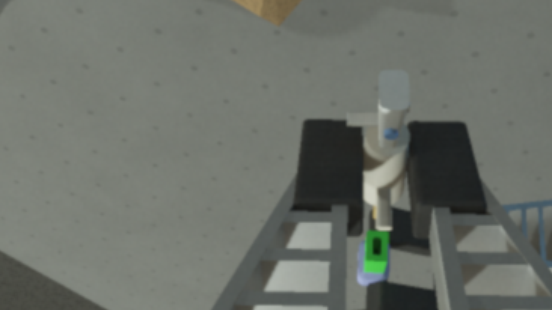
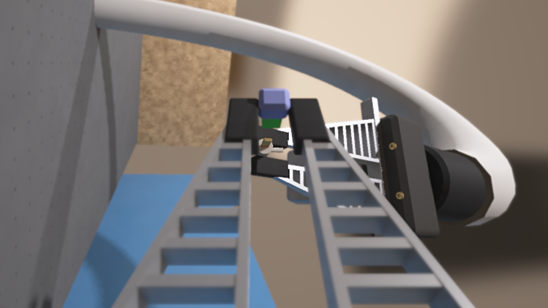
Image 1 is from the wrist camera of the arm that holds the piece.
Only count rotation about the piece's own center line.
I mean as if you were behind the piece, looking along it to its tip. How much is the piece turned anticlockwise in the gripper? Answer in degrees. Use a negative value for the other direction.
0
